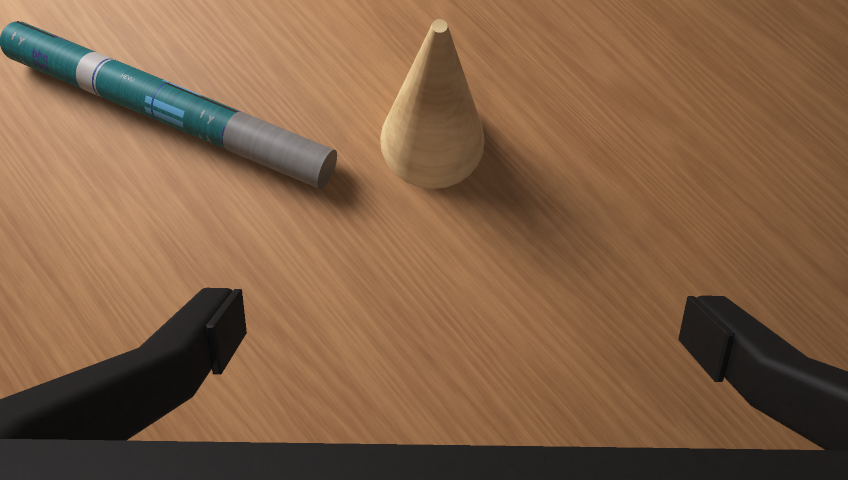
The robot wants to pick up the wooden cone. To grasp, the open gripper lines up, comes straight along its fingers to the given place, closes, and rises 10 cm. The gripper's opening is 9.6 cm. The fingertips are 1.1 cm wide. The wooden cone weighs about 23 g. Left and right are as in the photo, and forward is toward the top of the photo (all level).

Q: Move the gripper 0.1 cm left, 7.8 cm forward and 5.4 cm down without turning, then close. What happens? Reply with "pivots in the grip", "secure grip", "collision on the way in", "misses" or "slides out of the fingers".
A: secure grip

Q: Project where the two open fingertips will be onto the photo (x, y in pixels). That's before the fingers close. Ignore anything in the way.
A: [308, 109] and [578, 114]

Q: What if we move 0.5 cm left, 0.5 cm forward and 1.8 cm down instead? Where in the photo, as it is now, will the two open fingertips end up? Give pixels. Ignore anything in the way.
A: [247, 299] and [624, 305]

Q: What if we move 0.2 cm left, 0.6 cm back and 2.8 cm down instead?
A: [267, 346] and [625, 352]
